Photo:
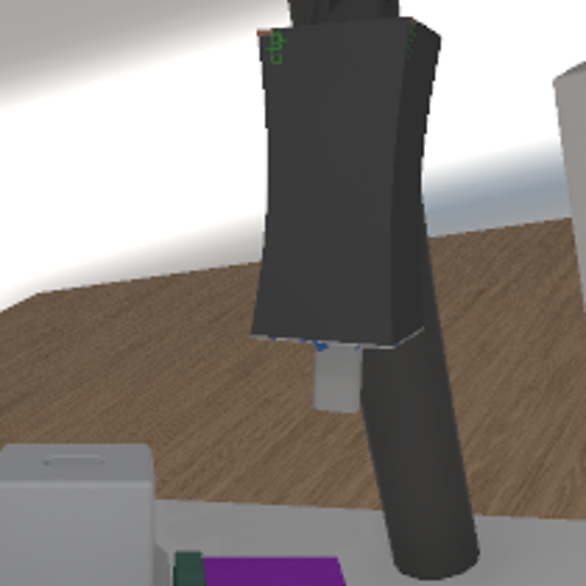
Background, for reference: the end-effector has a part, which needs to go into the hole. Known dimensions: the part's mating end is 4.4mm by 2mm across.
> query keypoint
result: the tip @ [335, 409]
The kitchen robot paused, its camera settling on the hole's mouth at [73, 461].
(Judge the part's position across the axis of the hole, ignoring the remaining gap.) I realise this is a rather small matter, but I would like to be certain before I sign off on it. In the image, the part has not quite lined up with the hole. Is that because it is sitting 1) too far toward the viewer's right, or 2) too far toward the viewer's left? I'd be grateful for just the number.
1

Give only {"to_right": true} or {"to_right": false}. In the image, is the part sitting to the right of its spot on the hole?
{"to_right": true}

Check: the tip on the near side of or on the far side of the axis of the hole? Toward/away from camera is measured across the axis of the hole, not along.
Far side

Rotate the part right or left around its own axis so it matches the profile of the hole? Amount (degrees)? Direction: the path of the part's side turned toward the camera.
Unclear from this view: somewhere between 12 degrees right and 40 degrees right. A closer look or another angle would help.

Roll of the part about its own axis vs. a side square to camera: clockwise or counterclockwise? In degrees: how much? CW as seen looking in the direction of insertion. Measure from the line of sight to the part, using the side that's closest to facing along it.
Unclear from this view: probably between 24 degrees clockwise and 4 degrees counterclockwise. I'd look again from closer, or from another side.

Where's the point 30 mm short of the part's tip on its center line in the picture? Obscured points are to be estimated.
[350, 74]

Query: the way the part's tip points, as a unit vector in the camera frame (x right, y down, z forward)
[0.01, 0.98, 0.22]

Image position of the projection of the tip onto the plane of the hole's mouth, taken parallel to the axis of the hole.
[335, 411]

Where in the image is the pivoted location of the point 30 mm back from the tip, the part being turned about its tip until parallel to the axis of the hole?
[354, 73]
